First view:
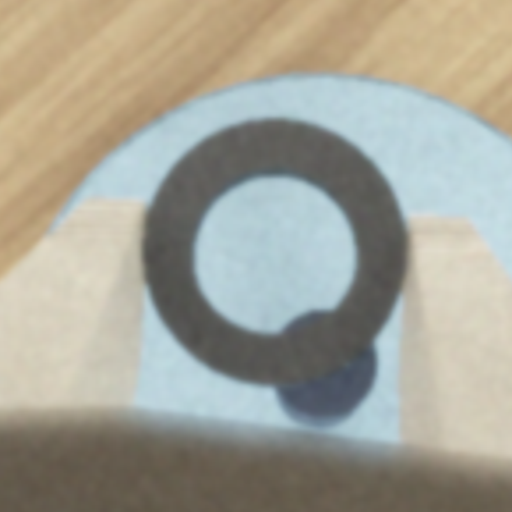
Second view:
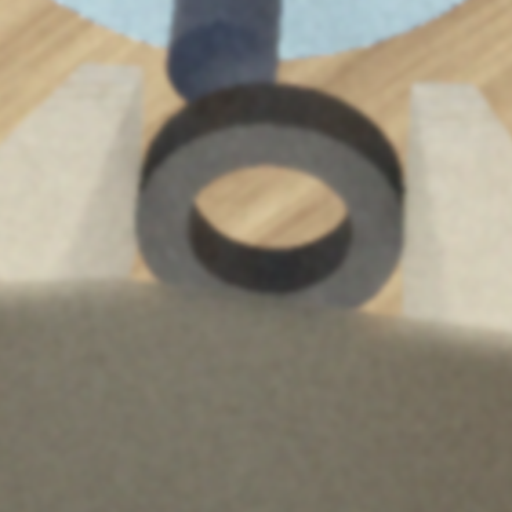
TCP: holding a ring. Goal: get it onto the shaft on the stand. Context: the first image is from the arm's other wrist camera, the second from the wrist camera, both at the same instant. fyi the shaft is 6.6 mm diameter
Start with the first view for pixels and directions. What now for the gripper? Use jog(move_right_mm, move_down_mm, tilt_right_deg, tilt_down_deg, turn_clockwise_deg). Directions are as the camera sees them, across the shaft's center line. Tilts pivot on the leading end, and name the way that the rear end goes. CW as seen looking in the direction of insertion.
jog(2.9, 6.2, 0, 0, 0)
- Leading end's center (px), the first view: [275, 257]
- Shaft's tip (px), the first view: [324, 363]
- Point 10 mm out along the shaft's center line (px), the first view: [326, 354]
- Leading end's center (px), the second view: [272, 185]
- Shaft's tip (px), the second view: [221, 68]
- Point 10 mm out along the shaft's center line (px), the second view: [210, 178]
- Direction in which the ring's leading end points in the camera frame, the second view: [0.07, -0.62, 0.78]
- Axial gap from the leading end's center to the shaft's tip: 3 mm
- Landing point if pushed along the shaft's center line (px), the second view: [274, 152]
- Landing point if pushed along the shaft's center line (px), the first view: [275, 261]
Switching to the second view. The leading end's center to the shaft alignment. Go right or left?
Left
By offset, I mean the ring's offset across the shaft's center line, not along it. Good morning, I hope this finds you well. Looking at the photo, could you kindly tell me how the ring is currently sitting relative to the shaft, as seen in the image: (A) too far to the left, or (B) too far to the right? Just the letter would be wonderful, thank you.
B
